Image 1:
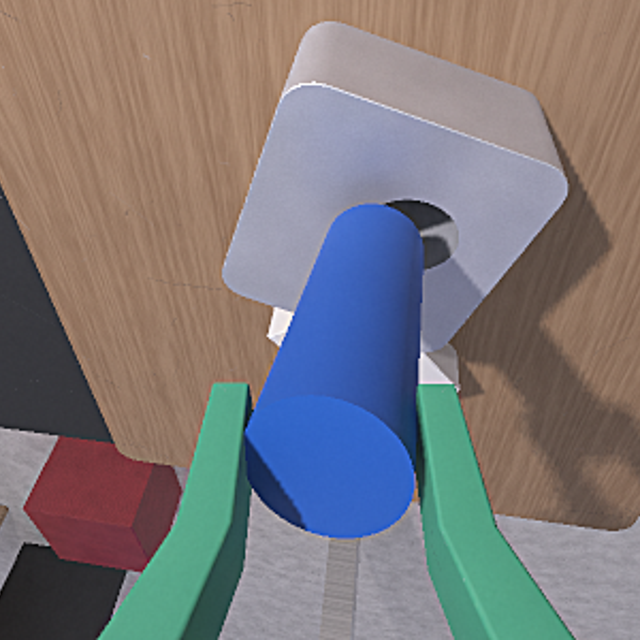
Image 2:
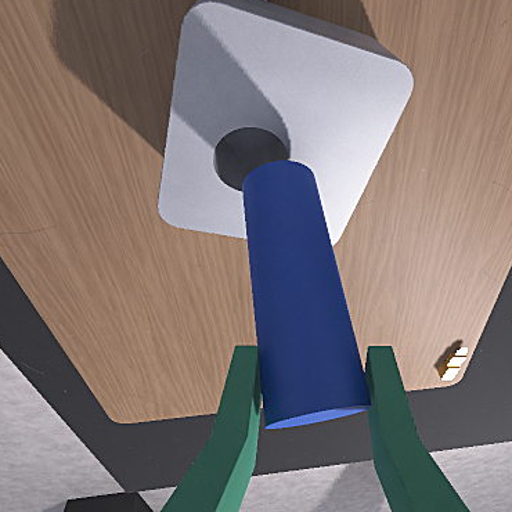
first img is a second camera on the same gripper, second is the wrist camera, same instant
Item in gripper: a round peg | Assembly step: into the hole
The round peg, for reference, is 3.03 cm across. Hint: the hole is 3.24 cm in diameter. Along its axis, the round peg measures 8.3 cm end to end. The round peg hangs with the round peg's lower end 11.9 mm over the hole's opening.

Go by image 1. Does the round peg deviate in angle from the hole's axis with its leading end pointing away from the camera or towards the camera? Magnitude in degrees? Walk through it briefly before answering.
If it were straight, the round peg would be seen about 46° from end-on
It's seen about 28° from end-on
Its back end leans 46 - 28 = 18° towards the camera, so its leading end points away from the camera
Final answer: 18 degrees away
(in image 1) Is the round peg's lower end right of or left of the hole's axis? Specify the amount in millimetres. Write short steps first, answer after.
Leading end at [373, 249], hole at [408, 237]
Gap along the axis ≈ 11.9 mm
Pushed straight in, it lands at [375, 222]
Its miss has a component of 33.2 px left
Scale that way ≈ 3.09 px/mm
Offset = 33.2 / 3.09 = 10.7 mm
Final answer: 10.7 mm left
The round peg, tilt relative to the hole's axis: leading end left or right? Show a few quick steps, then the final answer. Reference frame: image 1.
Leading end at [373, 249]
50 mm back along its center line: [351, 350]
If it were straight, that would be at [362, 401]
The difference has a component of 11.5 px left
At about 4.33 px/mm, that's 11.5 / 4.33 = 2.7 mm
Its back end leans asin(2.7 / 50) = 3° that way, so its leading end points right
Final answer: right
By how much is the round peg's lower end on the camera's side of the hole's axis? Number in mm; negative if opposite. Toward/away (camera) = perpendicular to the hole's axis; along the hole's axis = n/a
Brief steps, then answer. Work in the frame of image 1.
Image 1: leading end at [373, 249], hole at [408, 237]
Image 2: leading end at [279, 185], hole at [251, 161]
Let g be the gap along the axis, d the offset away from image 1's camera, and s the offset to the right in image 1
s ≈ -10.8 mm
In image 1 it looks 4.0 mm out along the axis: 0.7 g + 0.71 d + 0.03 s = 4.0
In image 2 it looks 9.5 mm out along the axis: 0.5 g - 0.86 d + 0.12 s = 9.5
Solving: g = 11.9 mm, d = -5.6 mm
Final answer: 5.6
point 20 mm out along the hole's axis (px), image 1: [408, 284]
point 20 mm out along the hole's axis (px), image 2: [251, 187]
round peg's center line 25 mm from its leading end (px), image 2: [288, 237]
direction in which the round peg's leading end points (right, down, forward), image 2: [-0.16, -0.79, 0.59]
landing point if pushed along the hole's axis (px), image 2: [277, 170]
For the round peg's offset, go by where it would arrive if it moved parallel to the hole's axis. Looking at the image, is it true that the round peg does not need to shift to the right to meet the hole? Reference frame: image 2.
Yes
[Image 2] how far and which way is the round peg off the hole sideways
11.1 mm right
